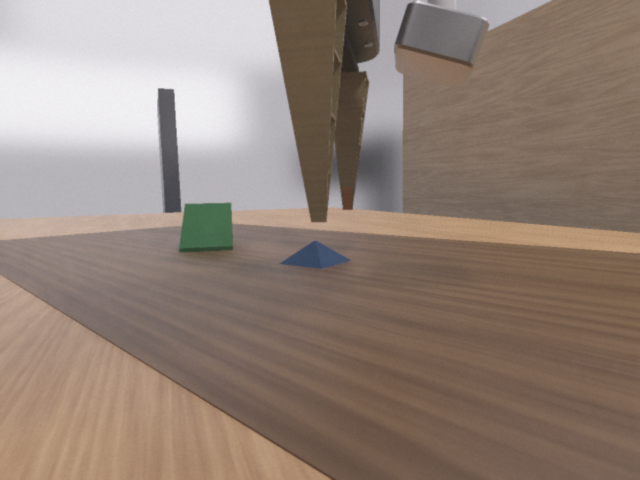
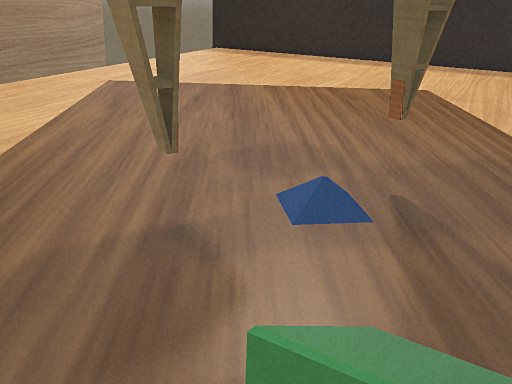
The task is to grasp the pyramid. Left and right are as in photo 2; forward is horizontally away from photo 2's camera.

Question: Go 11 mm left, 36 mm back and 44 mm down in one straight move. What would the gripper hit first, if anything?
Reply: The table
